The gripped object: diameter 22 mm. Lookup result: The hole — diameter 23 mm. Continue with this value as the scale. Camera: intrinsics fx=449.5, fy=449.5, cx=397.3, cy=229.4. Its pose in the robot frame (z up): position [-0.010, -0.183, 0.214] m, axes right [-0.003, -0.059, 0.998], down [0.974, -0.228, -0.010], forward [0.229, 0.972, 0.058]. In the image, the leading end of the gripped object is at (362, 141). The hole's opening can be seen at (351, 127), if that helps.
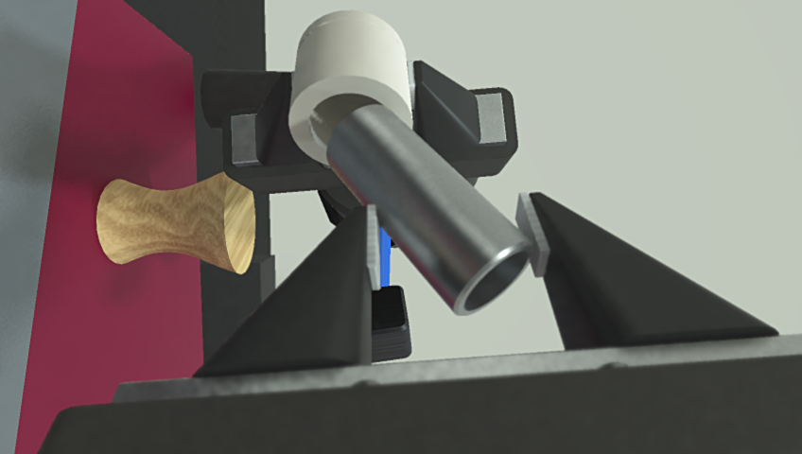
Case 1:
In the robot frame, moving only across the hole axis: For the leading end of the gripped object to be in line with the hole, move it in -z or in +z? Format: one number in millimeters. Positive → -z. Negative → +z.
3.1
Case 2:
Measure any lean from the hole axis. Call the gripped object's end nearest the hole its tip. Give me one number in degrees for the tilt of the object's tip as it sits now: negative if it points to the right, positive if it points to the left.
+32°
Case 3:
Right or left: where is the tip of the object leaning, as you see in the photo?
left
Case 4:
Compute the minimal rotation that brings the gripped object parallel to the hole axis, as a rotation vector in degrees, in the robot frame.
[24, 21, 3]
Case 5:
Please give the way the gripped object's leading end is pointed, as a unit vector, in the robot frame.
[-0.53, 0.66, -0.54]
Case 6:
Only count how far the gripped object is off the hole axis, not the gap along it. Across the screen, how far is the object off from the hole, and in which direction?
3.1 mm to the right
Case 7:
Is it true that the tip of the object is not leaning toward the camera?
Yes
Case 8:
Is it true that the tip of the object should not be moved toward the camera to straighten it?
No
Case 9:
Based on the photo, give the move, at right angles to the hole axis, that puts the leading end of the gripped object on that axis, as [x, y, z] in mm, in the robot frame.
[0.4, 0.3, -3.1]
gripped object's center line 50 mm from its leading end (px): (490, 274)
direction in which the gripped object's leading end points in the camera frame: [-0.57, -0.66, 0.49]
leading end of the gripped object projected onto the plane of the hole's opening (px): (362, 126)
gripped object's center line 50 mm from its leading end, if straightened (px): (365, 317)
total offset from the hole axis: 3.1 mm
